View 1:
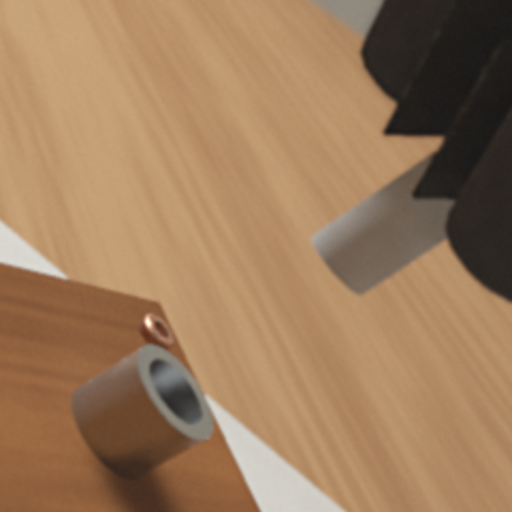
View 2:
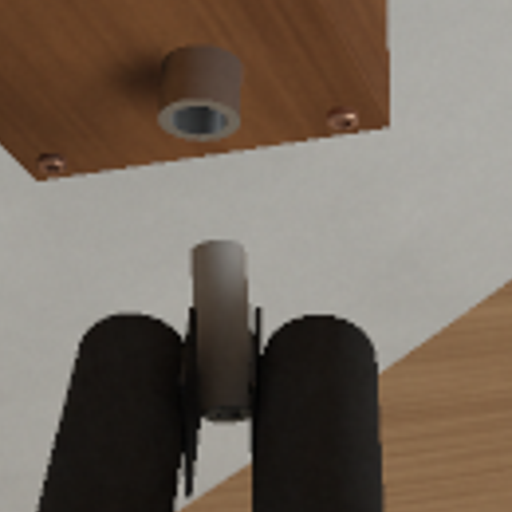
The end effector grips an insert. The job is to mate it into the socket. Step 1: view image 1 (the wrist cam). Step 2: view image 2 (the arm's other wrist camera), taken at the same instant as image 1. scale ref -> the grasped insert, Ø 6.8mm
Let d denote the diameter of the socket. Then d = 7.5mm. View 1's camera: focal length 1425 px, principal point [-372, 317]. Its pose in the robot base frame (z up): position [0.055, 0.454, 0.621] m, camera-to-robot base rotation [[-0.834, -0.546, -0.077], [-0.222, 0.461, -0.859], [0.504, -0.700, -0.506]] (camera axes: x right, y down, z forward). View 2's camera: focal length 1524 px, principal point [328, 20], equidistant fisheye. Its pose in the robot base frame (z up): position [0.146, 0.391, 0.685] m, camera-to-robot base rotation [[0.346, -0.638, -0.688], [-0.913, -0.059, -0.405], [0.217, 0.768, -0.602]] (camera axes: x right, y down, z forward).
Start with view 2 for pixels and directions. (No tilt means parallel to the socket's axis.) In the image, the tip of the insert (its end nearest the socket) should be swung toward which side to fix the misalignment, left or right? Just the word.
right

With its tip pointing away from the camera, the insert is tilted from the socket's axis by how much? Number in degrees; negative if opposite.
-2
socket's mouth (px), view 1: [175, 391]
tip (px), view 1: [337, 265]
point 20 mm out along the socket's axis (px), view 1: [358, 281]
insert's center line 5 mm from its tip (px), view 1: [386, 232]
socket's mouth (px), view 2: [199, 120]
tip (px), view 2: [217, 250]
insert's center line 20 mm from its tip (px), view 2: [228, 402]
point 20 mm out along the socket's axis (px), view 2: [192, 259]
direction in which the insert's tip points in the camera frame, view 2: [-0.09, -0.85, 0.53]
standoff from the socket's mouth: 19 mm
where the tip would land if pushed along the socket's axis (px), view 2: [222, 121]
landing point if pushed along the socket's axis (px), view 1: [170, 367]

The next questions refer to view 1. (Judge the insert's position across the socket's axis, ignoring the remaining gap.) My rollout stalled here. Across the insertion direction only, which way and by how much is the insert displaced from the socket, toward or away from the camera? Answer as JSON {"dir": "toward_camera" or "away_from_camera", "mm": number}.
{"dir": "away_from_camera", "mm": 2}

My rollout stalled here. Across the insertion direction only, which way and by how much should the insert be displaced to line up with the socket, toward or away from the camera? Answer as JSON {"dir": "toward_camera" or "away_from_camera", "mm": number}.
{"dir": "toward_camera", "mm": 2}
